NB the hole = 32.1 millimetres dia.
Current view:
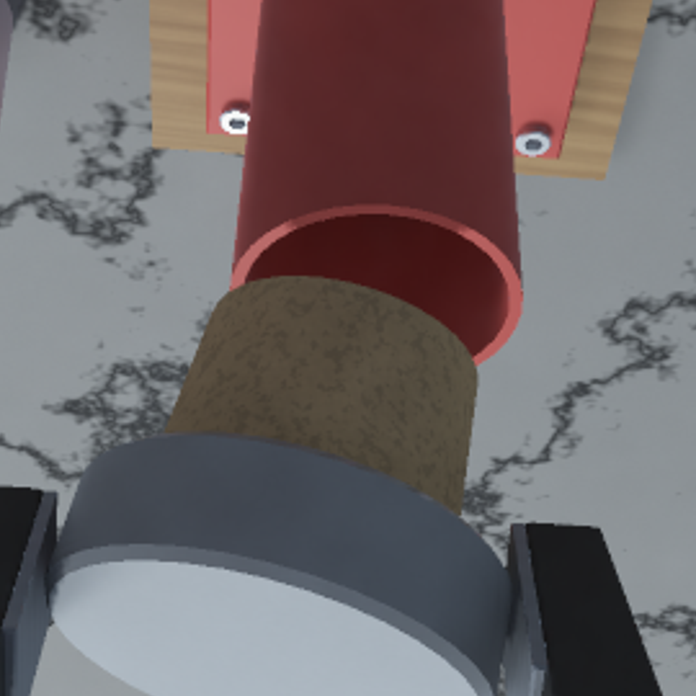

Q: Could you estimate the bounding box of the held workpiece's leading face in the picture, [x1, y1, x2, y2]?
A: [211, 276, 478, 426]

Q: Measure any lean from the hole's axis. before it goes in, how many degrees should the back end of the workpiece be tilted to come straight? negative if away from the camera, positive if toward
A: +6.4°

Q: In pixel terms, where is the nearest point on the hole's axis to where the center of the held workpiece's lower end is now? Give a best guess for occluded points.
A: (372, 421)

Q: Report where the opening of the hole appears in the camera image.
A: (375, 302)

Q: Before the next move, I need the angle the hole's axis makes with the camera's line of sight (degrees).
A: 51.9

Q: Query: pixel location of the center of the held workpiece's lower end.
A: (342, 355)

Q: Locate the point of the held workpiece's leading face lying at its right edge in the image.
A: (477, 384)

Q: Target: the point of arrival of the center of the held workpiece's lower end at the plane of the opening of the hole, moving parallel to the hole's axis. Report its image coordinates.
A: (347, 235)

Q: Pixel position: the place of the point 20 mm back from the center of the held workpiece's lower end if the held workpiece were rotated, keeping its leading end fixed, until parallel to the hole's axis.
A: (335, 524)

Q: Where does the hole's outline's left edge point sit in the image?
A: (242, 297)

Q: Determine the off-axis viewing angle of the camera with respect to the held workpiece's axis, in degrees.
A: 60.9

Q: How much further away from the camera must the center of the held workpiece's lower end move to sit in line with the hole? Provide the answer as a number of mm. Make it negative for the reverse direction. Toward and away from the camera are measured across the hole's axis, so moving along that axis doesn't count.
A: +12.1

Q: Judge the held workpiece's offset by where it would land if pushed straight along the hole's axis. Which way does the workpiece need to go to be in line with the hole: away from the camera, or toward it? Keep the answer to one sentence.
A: It needs to go away from the camera.

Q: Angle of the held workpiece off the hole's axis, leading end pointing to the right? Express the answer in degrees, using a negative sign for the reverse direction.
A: +11.1

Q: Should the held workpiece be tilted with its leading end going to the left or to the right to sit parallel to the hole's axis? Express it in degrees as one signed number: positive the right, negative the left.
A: -11.1

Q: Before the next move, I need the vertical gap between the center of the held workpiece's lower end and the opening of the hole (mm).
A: 16.8

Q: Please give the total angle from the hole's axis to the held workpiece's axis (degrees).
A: 12.8
